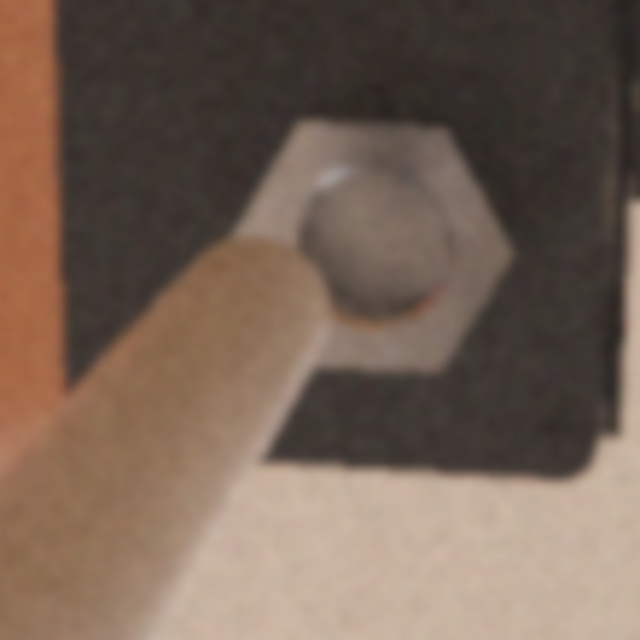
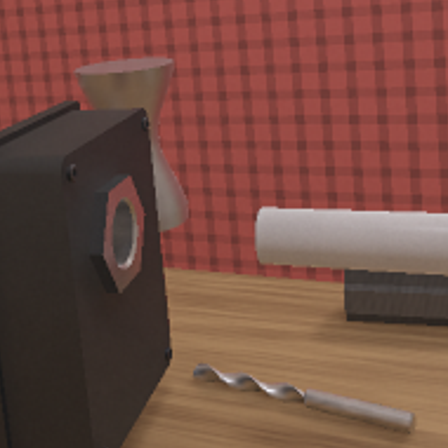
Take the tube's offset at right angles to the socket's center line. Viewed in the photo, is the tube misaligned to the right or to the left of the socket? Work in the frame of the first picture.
Left

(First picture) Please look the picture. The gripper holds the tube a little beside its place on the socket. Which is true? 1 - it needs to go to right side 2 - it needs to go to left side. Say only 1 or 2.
1

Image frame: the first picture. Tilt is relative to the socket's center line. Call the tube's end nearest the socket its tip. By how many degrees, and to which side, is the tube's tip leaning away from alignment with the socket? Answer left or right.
3 degrees, left

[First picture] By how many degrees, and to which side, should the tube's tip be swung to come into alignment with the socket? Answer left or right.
3 degrees, right

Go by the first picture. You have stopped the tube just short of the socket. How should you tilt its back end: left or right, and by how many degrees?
Left, 3°

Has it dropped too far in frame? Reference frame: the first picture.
No

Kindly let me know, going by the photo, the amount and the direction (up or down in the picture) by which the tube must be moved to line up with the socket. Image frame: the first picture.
Down, 1.7 mm
